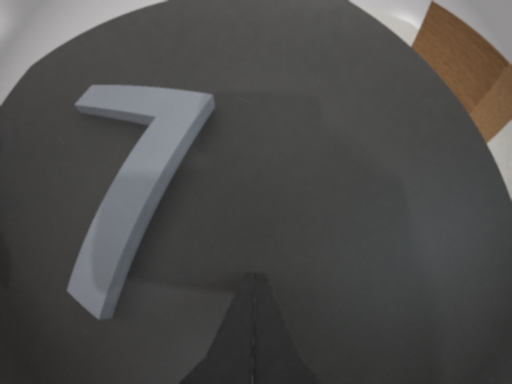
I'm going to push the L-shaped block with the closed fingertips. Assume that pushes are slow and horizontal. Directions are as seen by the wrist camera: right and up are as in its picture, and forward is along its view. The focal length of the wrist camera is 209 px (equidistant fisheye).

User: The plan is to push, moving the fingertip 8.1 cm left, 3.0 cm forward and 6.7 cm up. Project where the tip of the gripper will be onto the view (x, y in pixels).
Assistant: [126, 140]

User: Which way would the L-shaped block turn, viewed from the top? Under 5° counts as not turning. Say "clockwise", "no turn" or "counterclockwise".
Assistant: no turn

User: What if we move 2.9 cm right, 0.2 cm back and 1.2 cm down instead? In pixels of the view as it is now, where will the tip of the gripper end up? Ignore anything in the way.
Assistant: [321, 300]

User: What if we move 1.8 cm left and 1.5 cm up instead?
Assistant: [211, 241]
